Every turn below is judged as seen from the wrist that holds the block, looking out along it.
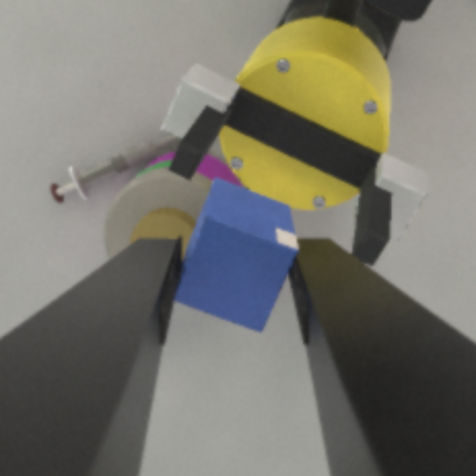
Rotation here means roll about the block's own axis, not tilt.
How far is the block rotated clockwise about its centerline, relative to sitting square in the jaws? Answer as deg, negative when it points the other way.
22

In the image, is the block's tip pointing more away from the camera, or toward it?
Away
